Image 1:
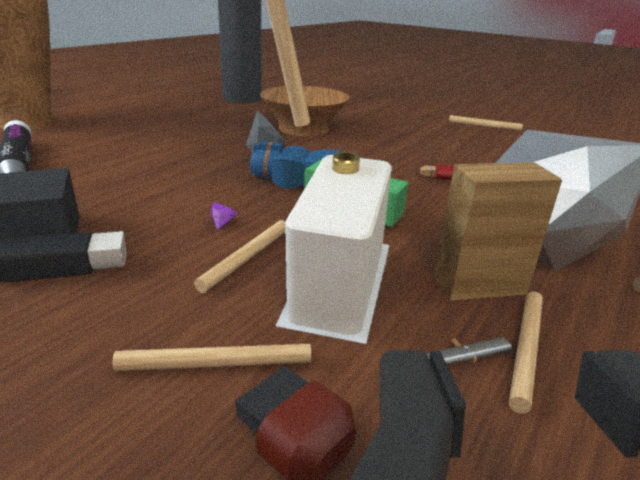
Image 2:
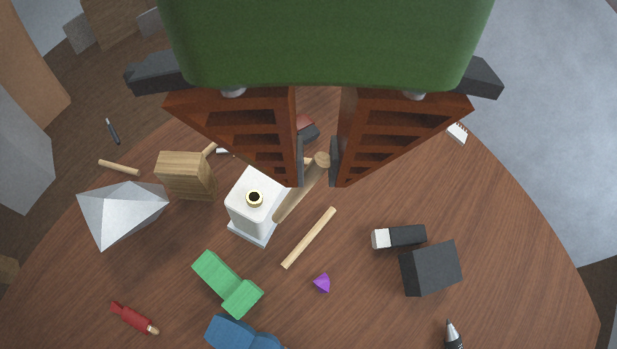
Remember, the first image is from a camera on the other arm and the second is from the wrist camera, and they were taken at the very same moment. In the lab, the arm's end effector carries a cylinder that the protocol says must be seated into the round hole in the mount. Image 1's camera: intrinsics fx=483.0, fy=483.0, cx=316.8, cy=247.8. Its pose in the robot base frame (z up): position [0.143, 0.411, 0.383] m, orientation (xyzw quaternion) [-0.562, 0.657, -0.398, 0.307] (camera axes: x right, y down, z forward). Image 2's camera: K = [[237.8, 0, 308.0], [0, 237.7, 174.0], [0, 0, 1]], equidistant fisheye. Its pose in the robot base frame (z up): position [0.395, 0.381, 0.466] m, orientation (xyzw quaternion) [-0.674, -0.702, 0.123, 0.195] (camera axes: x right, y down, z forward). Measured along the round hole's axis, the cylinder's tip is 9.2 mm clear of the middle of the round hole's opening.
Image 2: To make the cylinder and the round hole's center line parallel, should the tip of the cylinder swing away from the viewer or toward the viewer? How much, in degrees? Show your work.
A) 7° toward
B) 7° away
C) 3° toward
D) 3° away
Tip at x=277, y=218
50 mm back along its center line: x=304, y=183
If it were straight, that would be at x=280, y=178
The difference has a component of 4.5 px toward the viewer
At about 2.06 px/mm, that's 4.5 / 2.06 = 2.2 mm
Its rear end leans asin(2.2 / 50) = 3° that way, so its tip points away from the viewer
So: C
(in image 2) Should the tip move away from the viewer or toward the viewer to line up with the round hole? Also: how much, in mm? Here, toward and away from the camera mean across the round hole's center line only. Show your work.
Image 2: tip at x=277, y=218, round hole at x=254, y=196
Image 1: tip at x=302, y=123, round hole at x=346, y=156
Let g be the gap along the axis, d the offset away from image 2's camera, and s the offset to the right in image 2
s ≈ 14.2 mm
In image 2 it looks -15.2 mm out along the axis: 0.43 g + 0.9 d - 0.09 s = -15.2
In image 1 it looks 13.6 mm out along the axis: 0.92 g - 0.37 d - 0.15 s = 13.6
Solving: g = 9.1 mm, d = -19.8 mm
So: 19.8 mm away
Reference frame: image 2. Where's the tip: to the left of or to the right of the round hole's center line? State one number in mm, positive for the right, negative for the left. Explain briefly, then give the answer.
Tip at x=277, y=218, round hole at x=254, y=196
Gap along the axis ≈ 9.2 mm
Pushed straight in, it lands at x=276, y=223
Its miss has a component of 21.3 px to the right
Scale that way ≈ 1.5 px/mm
Offset = 21.3 / 1.5 = 14.2 mm
So: 14.2
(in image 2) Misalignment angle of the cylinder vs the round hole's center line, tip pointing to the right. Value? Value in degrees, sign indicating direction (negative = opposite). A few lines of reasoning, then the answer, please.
Tip at x=277, y=218
50 mm back along its center line: x=304, y=183
If it were straight, that would be at x=280, y=178
The difference has a component of 24.3 px to the right
At about 2.32 px/mm, that's 24.3 / 2.32 = 10.5 mm
Its rear end leans asin(10.5 / 50) = 12° that way, so its tip points to the left
So: -12
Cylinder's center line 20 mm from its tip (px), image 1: x=292, y=78
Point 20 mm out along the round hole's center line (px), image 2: x=252, y=182
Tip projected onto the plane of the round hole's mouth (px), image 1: x=302, y=142
